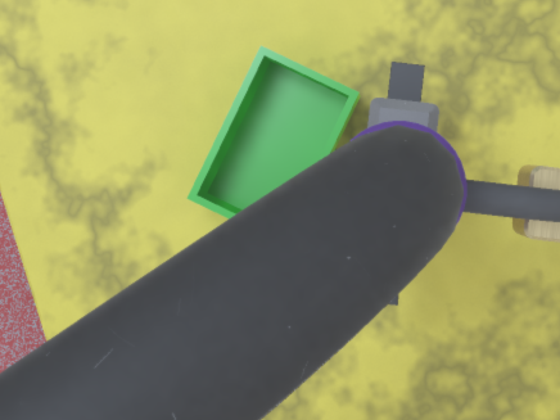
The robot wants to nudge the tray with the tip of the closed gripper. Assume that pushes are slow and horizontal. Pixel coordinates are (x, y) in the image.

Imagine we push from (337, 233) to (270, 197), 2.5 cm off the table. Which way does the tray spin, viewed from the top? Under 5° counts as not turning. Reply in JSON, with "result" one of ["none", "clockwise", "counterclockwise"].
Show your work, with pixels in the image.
In the image, it goes mostly left.
The center of mass is at (277, 145).
The push's line passes below the center of mass.
Pushing left, below the center of mass, turns it clockwise.
Answer: {"result": "clockwise"}
